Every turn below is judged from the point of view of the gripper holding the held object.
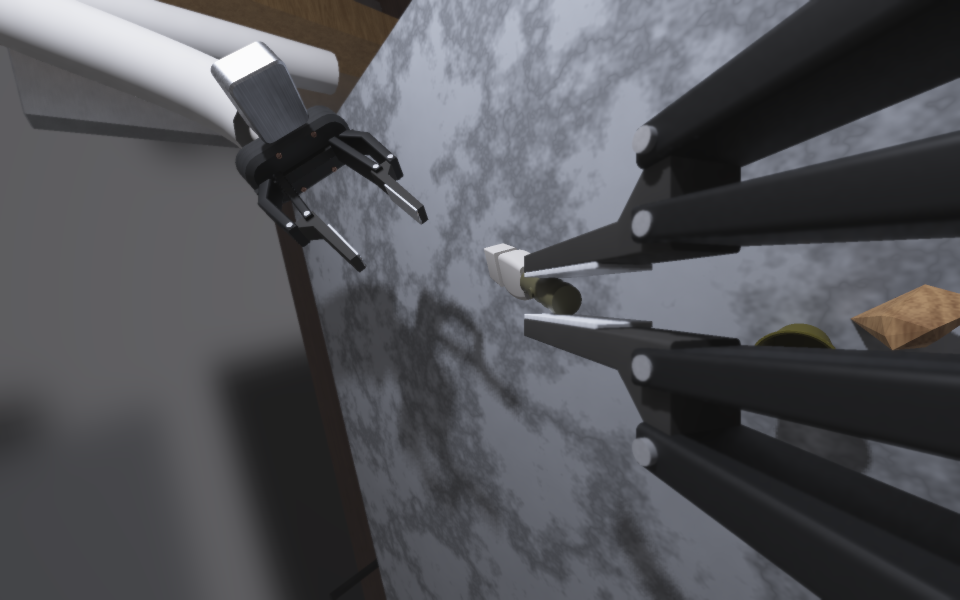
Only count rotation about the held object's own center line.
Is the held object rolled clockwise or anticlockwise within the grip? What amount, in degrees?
anticlockwise, 15.8°
